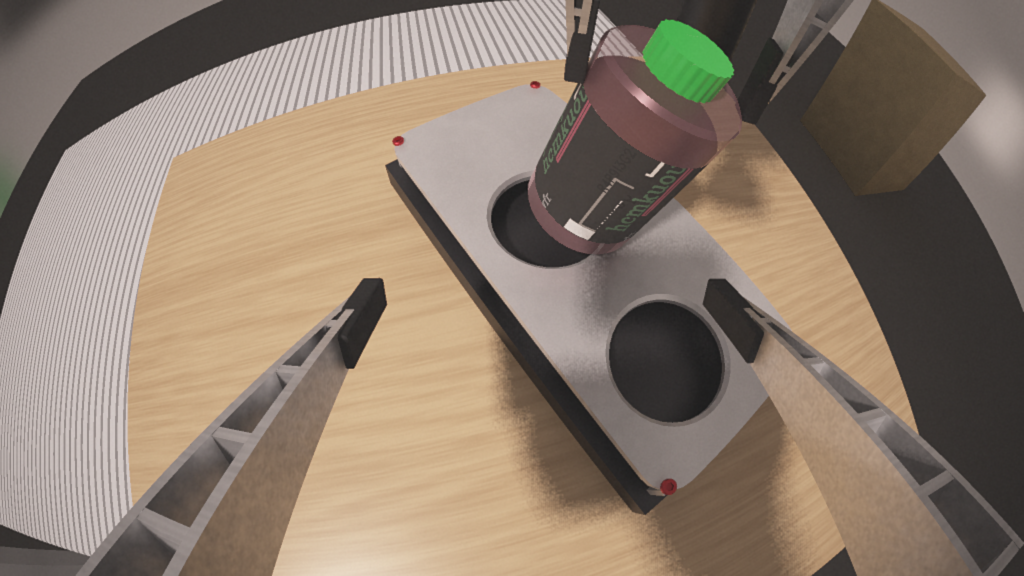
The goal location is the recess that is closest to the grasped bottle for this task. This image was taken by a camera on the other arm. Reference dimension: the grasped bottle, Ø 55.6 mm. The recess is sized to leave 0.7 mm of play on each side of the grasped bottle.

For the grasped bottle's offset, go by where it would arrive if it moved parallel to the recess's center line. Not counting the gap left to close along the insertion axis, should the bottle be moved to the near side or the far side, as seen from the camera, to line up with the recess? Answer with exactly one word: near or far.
near
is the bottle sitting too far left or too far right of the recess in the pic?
too far right
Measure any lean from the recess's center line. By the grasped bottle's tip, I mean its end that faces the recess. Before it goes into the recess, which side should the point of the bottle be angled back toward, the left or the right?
It should be angled back toward the right.
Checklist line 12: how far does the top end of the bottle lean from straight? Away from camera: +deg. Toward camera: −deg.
-2°
